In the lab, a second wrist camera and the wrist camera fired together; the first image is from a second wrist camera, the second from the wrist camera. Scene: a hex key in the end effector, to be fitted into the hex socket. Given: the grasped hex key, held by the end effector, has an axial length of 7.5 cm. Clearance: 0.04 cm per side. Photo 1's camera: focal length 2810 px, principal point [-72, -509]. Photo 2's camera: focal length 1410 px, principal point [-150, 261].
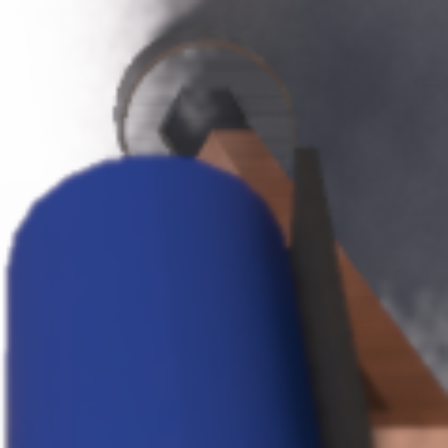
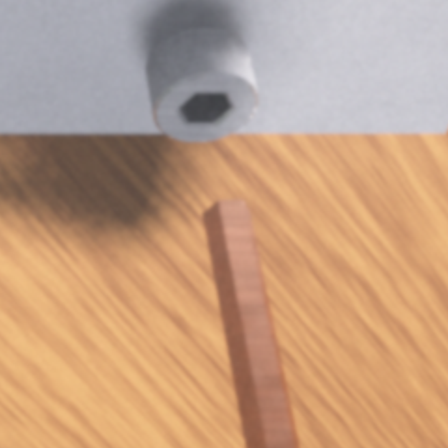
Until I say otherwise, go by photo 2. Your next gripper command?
It's lined up and straight, so slide it straight in.
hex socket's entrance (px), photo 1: [208, 130]
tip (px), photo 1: [232, 168]
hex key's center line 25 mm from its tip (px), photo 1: [281, 243]
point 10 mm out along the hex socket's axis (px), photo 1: [223, 153]
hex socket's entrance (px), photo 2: [205, 110]
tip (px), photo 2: [225, 211]
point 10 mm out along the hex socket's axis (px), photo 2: [218, 175]
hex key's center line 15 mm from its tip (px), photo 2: [247, 321]
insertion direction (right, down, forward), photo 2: [0.00, -0.81, 0.59]
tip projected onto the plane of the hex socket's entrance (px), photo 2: [205, 109]
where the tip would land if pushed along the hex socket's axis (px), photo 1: [209, 132]
